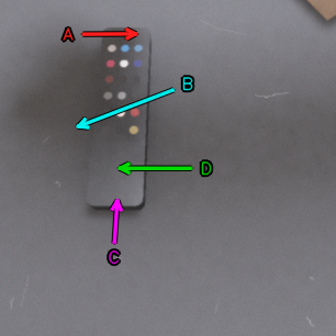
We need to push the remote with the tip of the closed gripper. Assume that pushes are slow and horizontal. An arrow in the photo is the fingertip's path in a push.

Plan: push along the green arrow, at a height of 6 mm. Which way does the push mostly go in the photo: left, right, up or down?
left

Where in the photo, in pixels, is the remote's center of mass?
(122, 112)

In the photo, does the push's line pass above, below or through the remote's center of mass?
Below it

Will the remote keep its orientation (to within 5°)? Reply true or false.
false
